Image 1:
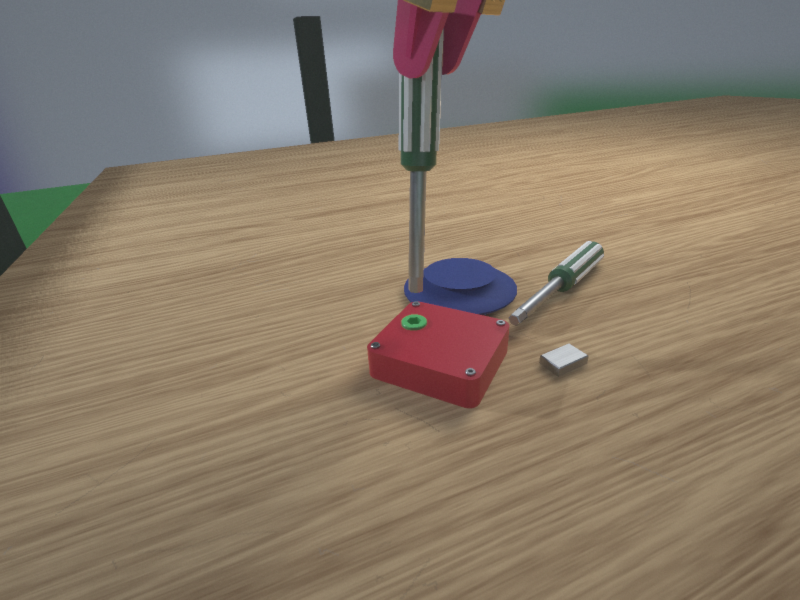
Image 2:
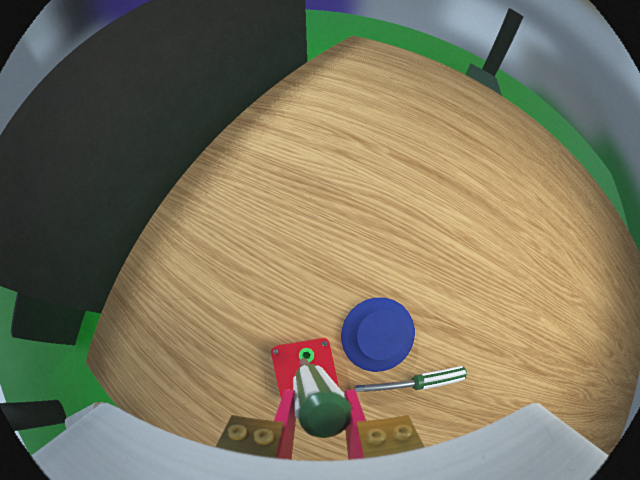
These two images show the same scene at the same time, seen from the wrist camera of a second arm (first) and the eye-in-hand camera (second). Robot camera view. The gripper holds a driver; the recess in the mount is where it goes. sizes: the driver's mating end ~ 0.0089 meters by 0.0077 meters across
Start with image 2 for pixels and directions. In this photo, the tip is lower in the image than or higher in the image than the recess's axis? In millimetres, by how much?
lower, 3 mm
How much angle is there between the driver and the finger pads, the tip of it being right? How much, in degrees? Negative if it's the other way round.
-7
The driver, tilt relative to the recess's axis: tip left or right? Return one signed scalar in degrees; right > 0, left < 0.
-7
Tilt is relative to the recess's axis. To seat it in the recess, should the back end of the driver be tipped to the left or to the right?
left
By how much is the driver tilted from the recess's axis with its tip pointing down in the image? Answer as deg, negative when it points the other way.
2
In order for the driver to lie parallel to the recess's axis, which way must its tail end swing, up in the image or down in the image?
down
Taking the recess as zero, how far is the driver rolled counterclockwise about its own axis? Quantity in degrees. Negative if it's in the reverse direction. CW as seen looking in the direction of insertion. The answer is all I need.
-21
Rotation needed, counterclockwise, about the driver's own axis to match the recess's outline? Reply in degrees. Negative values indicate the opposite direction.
21
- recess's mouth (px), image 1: [414, 320]
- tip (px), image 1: [415, 290]
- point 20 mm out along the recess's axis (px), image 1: [412, 292]
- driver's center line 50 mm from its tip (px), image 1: [417, 205]
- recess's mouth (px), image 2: [306, 355]
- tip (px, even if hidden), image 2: [303, 362]
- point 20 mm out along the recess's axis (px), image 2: [305, 358]
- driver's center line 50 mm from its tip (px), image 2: [307, 371]
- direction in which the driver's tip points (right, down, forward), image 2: [-0.12, 0.38, 0.92]
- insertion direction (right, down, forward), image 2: [0.00, 0.36, 0.93]
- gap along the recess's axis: 23 mm
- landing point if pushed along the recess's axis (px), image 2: [305, 358]
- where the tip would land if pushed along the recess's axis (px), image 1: [416, 323]
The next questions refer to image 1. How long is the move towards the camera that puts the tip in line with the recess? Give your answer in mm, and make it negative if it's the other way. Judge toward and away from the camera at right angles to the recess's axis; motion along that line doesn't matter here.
-3
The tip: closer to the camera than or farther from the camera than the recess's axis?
closer
